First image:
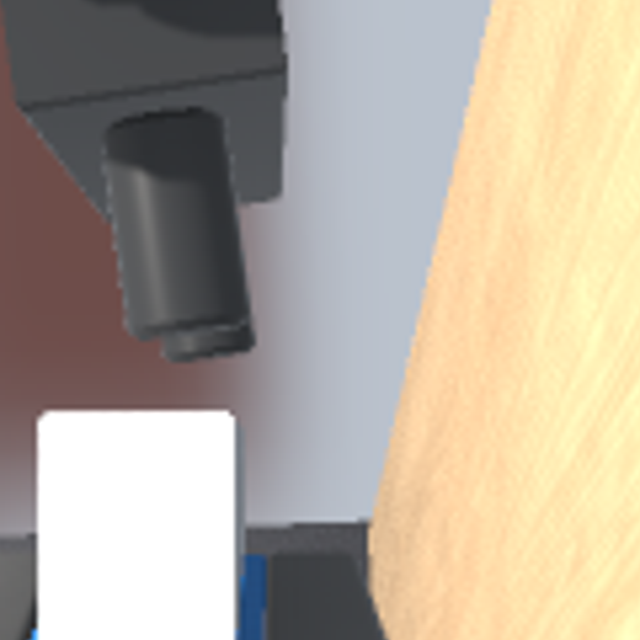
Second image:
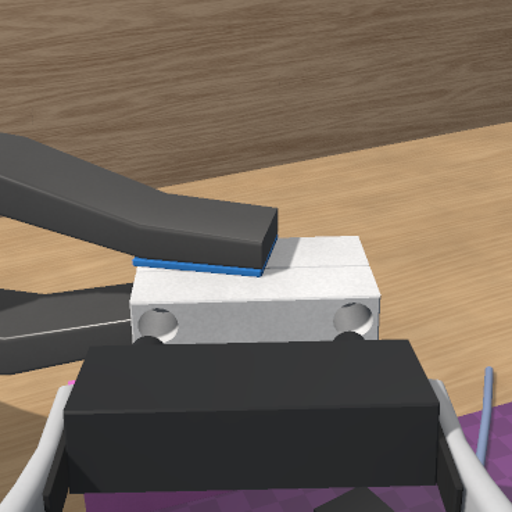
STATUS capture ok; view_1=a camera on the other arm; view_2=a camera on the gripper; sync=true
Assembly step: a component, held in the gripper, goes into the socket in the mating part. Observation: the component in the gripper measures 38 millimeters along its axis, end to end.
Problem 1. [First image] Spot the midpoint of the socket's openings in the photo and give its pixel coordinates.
[161, 422]

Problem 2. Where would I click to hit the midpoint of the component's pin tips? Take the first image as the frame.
[202, 347]

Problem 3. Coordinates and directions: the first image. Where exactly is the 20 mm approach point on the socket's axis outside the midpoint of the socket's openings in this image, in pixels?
[161, 143]

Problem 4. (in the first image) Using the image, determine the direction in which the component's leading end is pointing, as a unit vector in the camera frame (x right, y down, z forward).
[0.14, 0.99, 0.07]

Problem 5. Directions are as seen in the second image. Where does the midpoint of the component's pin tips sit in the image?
[248, 348]

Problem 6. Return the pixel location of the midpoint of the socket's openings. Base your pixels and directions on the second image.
[255, 323]

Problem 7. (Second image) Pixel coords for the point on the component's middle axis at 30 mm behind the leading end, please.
[251, 424]

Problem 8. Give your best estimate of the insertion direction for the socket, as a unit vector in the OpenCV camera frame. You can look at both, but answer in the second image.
[-0.02, -0.36, 0.93]

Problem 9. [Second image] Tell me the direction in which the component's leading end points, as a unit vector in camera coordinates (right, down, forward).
[-0.01, -0.23, 0.97]

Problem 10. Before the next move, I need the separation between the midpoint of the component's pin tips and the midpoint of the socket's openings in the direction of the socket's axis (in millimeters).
5.3 mm

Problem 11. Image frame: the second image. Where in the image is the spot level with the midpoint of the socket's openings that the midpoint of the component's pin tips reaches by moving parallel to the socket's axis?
[247, 335]

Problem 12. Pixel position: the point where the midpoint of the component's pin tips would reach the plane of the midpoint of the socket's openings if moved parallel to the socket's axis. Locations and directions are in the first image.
[202, 421]

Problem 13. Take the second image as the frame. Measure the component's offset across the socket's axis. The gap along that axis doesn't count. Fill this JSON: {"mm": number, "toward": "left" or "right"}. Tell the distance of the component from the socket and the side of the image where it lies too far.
{"mm": 1.9, "toward": "left"}

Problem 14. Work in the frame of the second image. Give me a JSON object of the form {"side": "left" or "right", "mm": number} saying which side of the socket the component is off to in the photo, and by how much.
{"side": "left", "mm": 1.9}

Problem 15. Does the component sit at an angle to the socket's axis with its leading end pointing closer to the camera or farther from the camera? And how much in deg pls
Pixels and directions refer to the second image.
Farther, 8°

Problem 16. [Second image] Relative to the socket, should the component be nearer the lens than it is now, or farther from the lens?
Nearer

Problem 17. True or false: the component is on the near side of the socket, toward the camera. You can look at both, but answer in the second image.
False
